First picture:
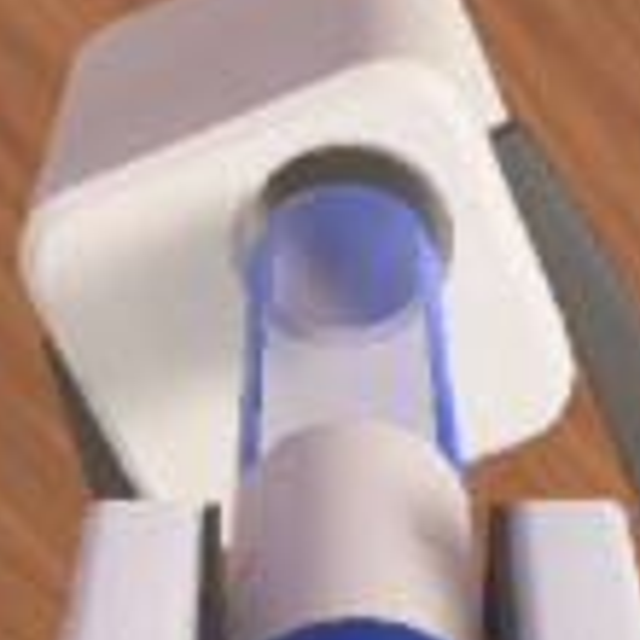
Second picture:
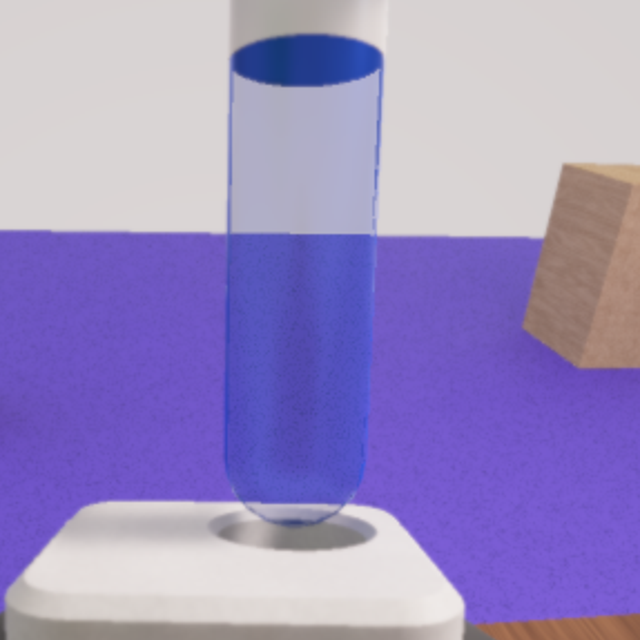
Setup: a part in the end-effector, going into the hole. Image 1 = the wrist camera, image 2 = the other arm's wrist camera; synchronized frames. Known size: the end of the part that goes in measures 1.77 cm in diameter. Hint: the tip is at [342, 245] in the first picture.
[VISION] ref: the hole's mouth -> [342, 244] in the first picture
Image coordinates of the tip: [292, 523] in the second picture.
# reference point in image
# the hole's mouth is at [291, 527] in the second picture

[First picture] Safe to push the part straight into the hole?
Yes. It's lined up and straight, so slide it straight in.
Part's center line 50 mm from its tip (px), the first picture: [349, 498]
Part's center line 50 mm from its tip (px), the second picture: [304, 102]
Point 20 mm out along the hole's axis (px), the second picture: [296, 368]
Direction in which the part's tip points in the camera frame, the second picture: [-0.01, 0.98, 0.17]
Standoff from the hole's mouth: 0 mm
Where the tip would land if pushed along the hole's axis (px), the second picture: [292, 526]
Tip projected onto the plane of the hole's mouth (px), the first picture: [342, 243]
